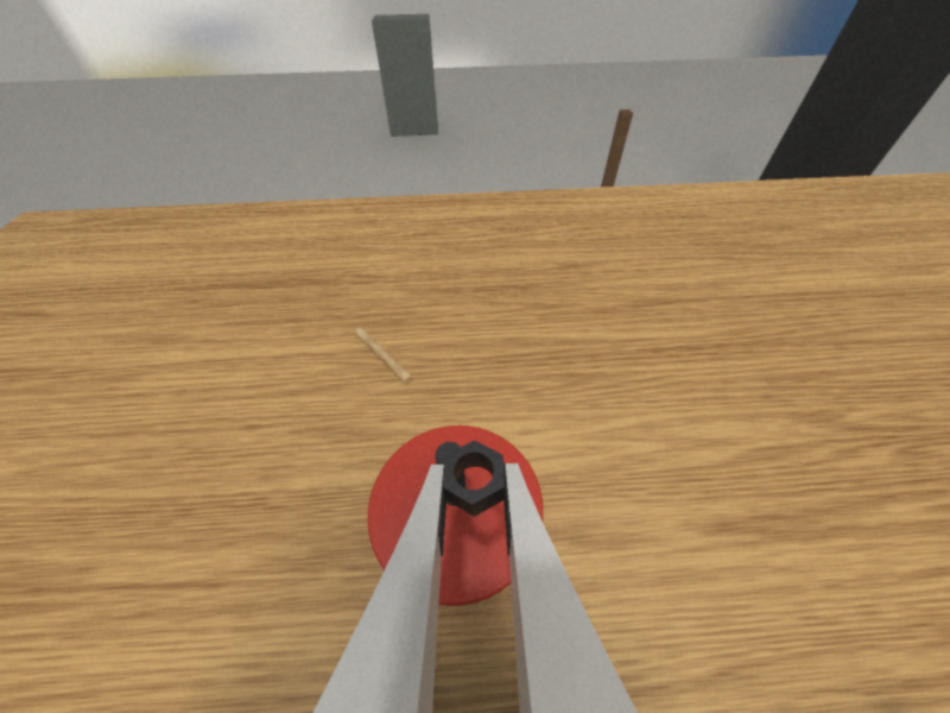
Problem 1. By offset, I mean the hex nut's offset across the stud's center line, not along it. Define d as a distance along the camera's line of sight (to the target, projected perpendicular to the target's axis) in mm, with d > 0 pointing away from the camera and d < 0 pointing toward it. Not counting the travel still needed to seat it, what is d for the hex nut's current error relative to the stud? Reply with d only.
-20.8
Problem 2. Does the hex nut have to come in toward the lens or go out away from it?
out
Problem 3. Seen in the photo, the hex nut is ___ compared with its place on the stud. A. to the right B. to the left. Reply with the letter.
A
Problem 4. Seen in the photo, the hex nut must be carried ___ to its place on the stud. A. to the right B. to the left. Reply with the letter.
B
